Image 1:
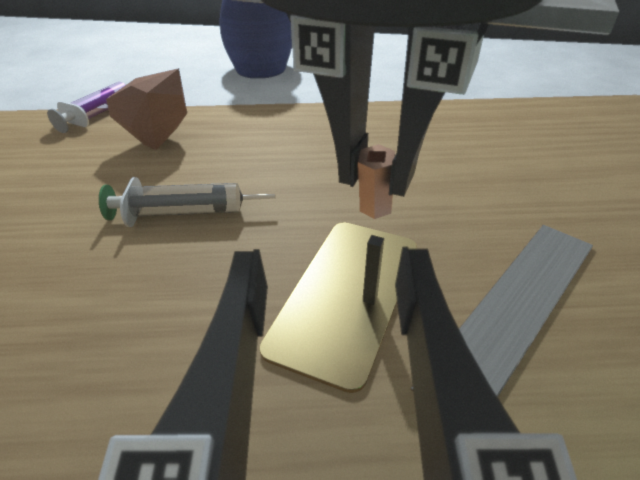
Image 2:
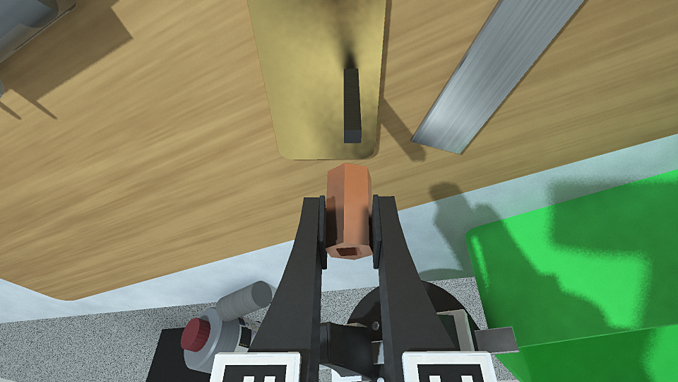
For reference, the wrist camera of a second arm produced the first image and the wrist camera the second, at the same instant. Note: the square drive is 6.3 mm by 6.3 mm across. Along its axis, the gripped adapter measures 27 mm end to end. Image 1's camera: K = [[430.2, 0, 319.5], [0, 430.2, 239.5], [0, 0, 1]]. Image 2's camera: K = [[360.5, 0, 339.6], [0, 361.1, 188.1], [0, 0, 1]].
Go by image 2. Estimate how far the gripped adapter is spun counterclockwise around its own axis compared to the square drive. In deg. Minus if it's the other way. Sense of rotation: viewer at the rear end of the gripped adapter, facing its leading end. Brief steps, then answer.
Across its leading end, its midline runs from [330, 176] to [369, 172]
Matched to the square drive, that would run from [329, 174] to [369, 174]
So it's rolled about 12° counterclockwise
Answer: 12

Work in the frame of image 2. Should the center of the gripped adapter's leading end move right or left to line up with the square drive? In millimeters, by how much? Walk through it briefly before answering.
Leading end at [349, 174], square drive at [352, 136]
Gap along the axis ≈ 18.3 mm
Pushed straight on, it lands at [349, 136]
Its miss has a component of 3.6 px left
Scale that way ≈ 2.77 px/mm
Offset = 3.6 / 2.77 = 1.3 mm
Answer: Right, 1.3 mm

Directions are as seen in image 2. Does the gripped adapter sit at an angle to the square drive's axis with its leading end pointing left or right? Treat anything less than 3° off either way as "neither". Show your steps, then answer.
Leading end at [349, 174]
20 mm back along its center line: [349, 231]
If it were straight, that would be at [350, 225]
The difference has a component of 1.5 px left
At about 3.37 px/mm, that's 1.5 / 3.37 = 0.4 mm
Its rear end leans asin(0.4 / 20) = 1° that way, so its leading end points right
Answer: neither

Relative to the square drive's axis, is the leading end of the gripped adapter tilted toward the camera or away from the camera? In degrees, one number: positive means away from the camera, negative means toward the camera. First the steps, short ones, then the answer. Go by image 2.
Leading end at [349, 174]
20 mm back along its center line: [349, 231]
If it were straight, that would be at [350, 225]
The difference has a component of 6.6 px away from the camera
At about 1.88 px/mm, that's 6.6 / 1.88 = 3.5 mm
Its rear end leans asin(3.5 / 20) = 10° that way, so its leading end points toward the camera
Answer: -10
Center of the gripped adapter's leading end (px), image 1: [376, 206]
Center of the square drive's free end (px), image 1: [375, 240]
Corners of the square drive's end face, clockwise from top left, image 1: [371, 234], [384, 237], [380, 246], [366, 242]
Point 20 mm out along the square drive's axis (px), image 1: [379, 204]
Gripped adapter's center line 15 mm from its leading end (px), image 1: [376, 179]
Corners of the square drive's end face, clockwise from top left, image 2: [343, 130], [361, 129], [361, 143], [343, 143]
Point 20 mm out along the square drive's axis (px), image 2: [353, 178]
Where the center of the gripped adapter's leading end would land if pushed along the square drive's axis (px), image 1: [373, 239]

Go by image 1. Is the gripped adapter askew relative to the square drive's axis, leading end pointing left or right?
Right

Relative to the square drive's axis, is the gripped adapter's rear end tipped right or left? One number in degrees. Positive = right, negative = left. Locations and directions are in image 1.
-3
